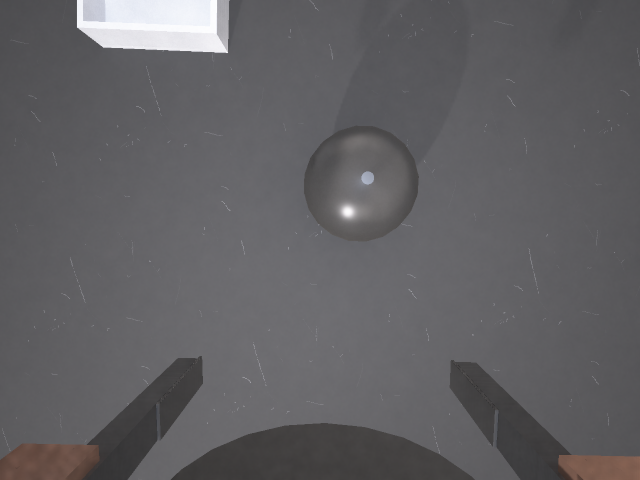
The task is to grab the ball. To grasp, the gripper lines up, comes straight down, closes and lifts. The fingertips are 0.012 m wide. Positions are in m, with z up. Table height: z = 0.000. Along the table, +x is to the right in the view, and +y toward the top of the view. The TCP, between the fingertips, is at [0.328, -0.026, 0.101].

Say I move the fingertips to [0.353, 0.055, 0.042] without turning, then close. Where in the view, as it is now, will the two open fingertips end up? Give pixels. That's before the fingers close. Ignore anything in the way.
[283, 184] and [453, 184]

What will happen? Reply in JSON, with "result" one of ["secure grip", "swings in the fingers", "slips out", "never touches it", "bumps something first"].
{"result": "secure grip"}
